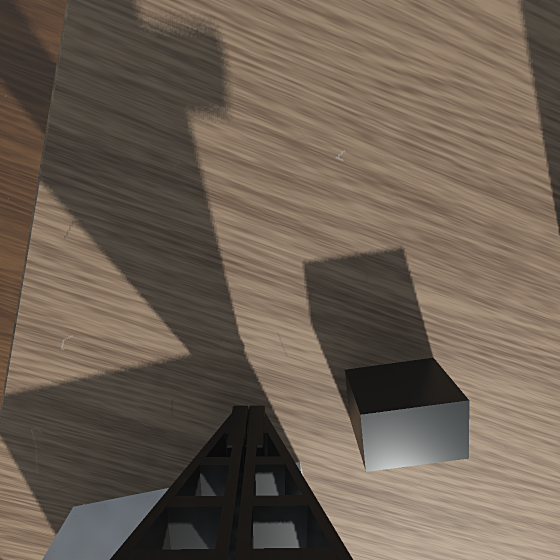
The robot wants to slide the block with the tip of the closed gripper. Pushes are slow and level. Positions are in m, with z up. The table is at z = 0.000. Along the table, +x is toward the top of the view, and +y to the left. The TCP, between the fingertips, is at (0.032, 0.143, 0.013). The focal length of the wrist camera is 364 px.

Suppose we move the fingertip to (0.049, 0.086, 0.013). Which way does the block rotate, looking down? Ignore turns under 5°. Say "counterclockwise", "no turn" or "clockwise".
clockwise

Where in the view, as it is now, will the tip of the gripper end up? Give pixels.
(389, 390)

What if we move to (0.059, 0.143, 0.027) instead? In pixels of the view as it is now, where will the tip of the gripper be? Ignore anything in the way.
(245, 389)

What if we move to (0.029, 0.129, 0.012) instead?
(283, 431)

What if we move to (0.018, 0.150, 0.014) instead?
(232, 457)

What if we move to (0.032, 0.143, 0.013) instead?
(249, 426)

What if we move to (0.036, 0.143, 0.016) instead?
(248, 423)

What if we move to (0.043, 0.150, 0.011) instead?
(231, 401)
